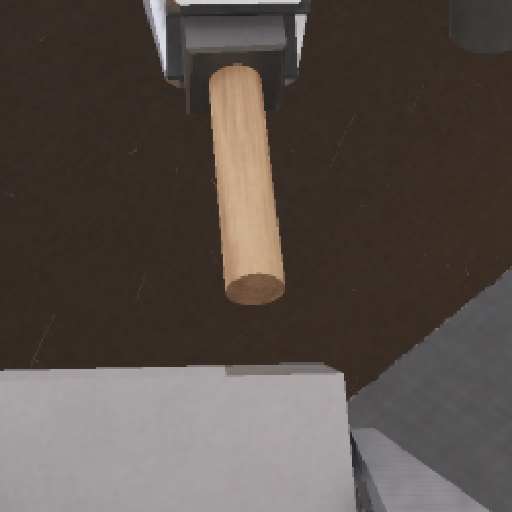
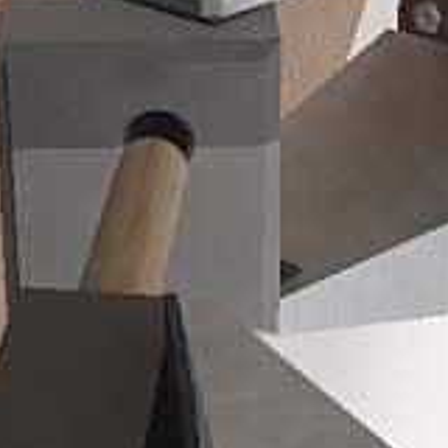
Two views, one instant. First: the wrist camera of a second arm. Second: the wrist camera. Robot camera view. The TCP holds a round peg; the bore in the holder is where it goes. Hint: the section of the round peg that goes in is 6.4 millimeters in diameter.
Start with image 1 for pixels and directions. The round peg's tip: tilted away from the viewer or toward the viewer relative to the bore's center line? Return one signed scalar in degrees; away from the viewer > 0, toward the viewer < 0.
-7

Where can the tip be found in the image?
x=255, y=289

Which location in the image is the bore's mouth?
x=225, y=403

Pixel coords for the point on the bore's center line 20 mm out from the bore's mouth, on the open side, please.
x=217, y=233

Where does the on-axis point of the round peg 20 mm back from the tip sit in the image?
x=241, y=147

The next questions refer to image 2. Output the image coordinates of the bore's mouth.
x=156, y=143

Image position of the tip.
x=152, y=168

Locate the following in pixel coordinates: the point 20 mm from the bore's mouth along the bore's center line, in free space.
x=155, y=241

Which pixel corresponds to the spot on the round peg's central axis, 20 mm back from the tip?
x=121, y=283

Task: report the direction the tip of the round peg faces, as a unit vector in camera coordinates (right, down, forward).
[0.18, -0.37, 0.91]

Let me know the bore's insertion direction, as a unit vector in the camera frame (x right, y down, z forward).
[0.06, -0.36, 0.93]

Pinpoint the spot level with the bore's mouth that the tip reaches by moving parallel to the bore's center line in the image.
x=153, y=108

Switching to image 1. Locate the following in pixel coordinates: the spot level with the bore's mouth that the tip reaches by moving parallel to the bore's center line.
x=262, y=403
